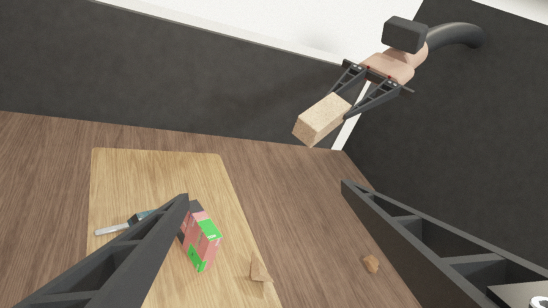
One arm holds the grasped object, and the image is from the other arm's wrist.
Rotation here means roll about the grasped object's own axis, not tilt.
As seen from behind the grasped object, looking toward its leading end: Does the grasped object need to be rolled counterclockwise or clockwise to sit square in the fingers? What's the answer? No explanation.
Clockwise
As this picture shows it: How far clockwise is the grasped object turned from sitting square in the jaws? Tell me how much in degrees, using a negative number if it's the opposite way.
+10
